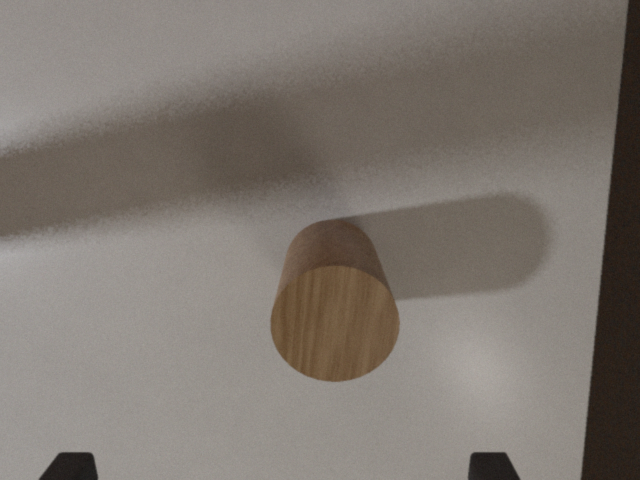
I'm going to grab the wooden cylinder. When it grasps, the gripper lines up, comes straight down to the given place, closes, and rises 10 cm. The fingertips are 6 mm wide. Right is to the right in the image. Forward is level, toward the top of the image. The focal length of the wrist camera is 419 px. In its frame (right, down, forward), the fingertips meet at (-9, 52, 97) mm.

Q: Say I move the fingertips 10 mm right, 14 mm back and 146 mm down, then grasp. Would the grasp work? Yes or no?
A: Yes
